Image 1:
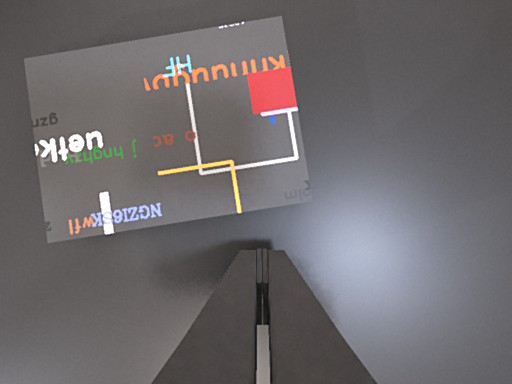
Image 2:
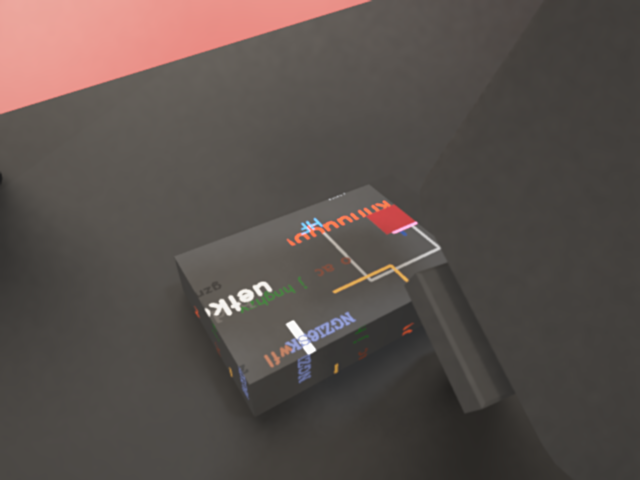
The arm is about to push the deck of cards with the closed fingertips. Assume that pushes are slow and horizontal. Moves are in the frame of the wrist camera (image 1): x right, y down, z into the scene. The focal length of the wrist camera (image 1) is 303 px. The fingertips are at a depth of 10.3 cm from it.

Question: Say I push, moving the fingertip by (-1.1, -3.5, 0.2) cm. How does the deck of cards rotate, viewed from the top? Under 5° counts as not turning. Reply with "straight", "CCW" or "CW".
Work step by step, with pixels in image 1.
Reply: The push goes from (262, 268) to (228, 166).
In image 1, it goes mostly up.
The center of mass is at (173, 134).
The push's line passes right of the center of mass.
Pushing up, right of the center of mass, turns it counterclockwise.
Answer: CCW
